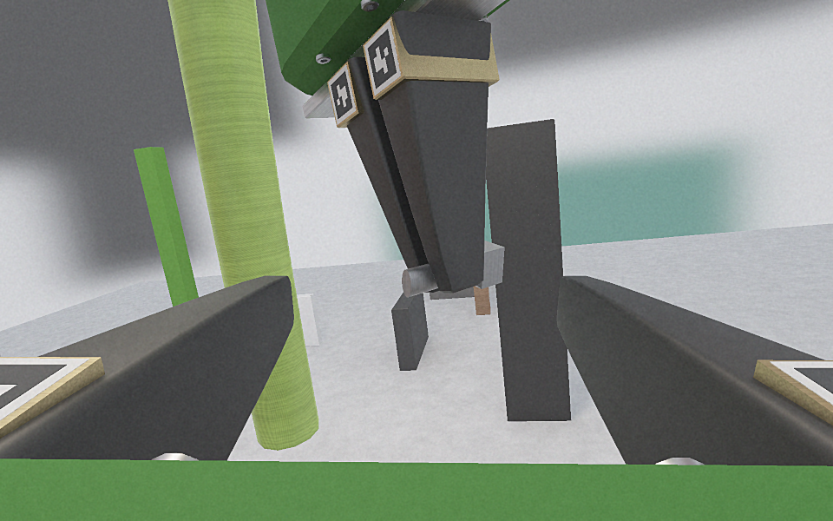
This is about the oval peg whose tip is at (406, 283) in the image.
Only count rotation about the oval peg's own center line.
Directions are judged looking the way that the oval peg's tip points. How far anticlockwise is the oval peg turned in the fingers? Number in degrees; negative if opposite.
+19

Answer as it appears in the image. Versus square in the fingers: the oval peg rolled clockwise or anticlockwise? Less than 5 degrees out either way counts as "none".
clockwise

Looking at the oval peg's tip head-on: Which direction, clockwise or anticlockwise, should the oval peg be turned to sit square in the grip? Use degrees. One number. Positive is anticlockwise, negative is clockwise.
+19
